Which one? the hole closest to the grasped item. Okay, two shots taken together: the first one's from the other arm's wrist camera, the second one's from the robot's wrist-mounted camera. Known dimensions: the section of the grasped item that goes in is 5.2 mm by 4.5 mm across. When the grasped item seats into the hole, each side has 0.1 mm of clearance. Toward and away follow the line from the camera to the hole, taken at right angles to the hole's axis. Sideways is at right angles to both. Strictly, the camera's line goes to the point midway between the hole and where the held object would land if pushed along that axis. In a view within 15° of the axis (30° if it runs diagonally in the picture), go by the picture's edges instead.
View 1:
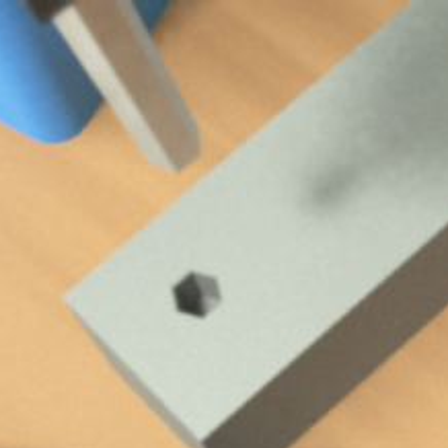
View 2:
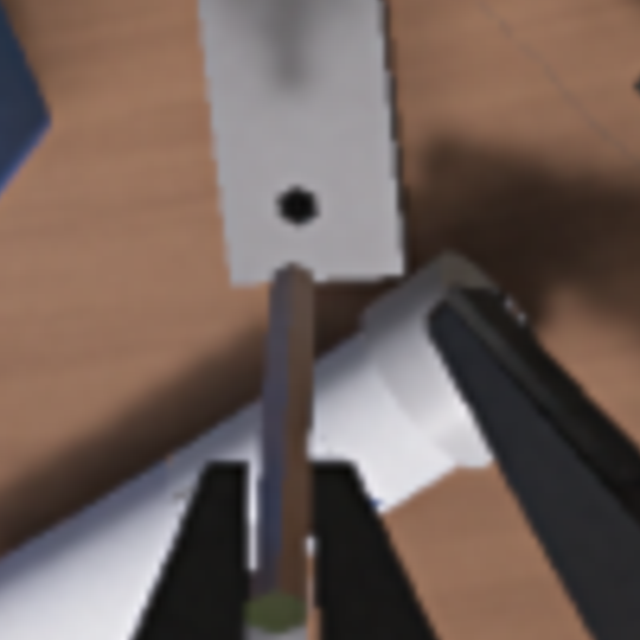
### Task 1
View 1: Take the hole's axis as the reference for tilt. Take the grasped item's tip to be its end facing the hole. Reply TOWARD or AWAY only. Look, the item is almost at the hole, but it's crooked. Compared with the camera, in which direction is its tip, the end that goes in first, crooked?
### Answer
AWAY
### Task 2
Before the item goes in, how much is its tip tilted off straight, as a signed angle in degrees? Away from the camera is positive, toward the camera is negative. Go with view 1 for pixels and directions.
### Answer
+6°
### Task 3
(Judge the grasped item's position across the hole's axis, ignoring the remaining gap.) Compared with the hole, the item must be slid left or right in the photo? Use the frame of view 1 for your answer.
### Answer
Left
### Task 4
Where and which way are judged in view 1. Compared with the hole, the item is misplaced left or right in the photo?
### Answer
Right
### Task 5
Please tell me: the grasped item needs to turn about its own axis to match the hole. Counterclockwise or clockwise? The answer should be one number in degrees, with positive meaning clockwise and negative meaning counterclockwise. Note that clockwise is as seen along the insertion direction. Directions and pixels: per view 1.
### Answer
-5
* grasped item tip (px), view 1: (174, 145)
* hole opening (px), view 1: (197, 293)
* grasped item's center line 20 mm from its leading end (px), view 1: (98, 20)
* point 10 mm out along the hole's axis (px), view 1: (176, 249)
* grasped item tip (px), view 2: (292, 280)
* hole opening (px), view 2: (297, 206)
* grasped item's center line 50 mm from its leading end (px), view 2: (279, 599)
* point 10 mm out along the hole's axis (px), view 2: (289, 238)
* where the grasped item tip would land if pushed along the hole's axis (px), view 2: (313, 184)
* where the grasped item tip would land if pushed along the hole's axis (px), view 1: (232, 290)
